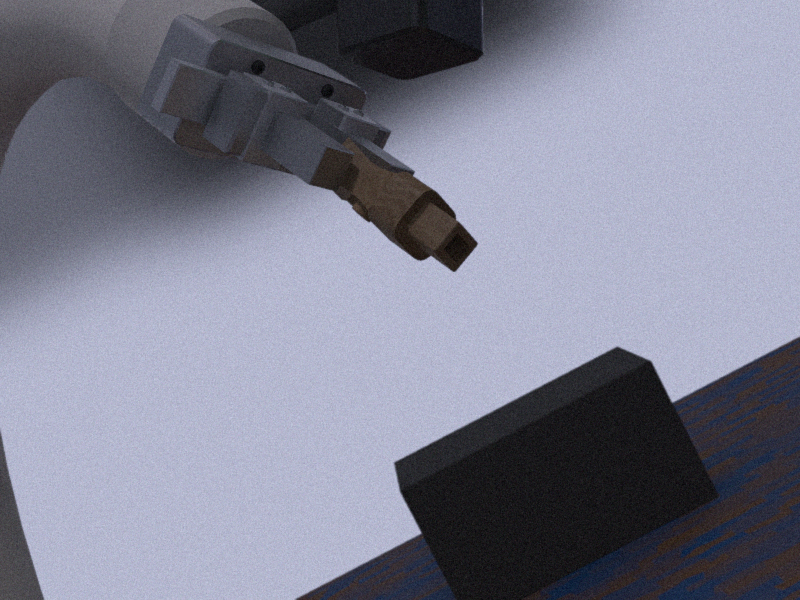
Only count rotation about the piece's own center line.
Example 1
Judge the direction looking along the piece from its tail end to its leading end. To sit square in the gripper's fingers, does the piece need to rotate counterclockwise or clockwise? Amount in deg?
Clockwise, 21°
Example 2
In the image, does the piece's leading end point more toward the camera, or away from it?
Toward
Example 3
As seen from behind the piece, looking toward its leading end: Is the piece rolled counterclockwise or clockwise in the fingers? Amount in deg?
Counterclockwise, 21°
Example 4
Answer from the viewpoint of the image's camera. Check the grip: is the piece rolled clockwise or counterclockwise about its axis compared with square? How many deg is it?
Clockwise, 21°
